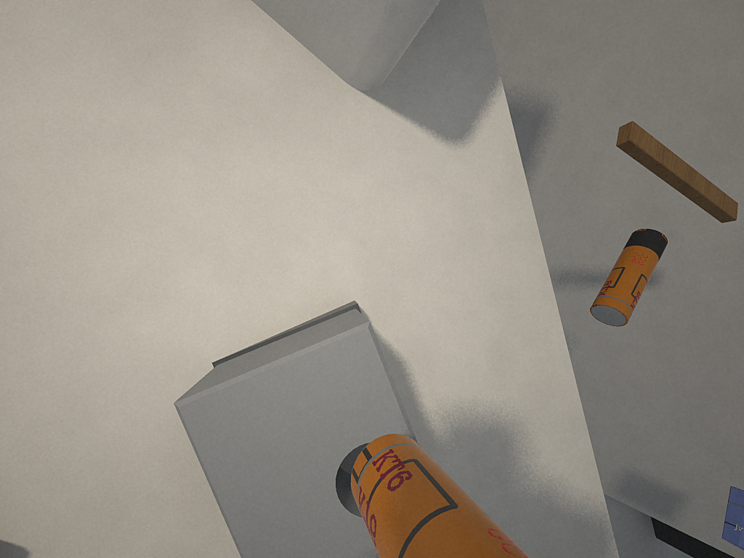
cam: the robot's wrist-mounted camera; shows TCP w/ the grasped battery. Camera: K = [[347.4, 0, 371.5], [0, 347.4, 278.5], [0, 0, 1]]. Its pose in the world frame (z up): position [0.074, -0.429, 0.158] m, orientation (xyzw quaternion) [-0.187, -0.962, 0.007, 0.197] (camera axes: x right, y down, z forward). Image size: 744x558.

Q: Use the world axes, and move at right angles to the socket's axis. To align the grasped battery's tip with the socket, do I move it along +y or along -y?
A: +y

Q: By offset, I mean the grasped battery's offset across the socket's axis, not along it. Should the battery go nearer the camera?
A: No

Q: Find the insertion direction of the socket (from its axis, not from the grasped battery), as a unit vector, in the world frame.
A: [-0.25, 0.00, -0.97]

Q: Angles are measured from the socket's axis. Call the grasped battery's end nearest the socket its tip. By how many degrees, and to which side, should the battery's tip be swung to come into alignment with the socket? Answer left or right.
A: 9 degrees, right

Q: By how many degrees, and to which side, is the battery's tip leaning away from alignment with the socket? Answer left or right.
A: 9 degrees, left

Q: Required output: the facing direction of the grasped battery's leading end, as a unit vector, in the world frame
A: [-0.11, -0.02, -0.99]

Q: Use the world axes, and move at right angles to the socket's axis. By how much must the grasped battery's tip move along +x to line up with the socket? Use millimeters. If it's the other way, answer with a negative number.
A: +5.2

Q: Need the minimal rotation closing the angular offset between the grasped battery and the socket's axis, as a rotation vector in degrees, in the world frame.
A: [1, 9, 0]

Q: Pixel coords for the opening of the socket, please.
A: (373, 480)

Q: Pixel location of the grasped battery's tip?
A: (389, 474)

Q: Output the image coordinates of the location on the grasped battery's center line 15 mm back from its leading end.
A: (412, 508)

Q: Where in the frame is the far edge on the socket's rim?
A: (384, 515)

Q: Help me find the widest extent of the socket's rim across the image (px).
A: 79

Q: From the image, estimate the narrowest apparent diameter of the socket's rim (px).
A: 72

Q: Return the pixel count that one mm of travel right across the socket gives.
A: 3.3

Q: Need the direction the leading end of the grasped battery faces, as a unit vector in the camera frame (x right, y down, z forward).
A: [-0.29, 0.03, 0.96]

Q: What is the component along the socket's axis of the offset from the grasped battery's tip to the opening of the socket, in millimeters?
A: 16.0

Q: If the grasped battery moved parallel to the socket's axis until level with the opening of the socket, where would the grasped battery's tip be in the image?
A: (379, 444)

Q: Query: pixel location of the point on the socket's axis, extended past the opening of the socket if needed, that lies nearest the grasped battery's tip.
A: (383, 515)

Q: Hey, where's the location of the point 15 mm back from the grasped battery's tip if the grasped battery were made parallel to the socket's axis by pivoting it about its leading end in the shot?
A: (403, 512)
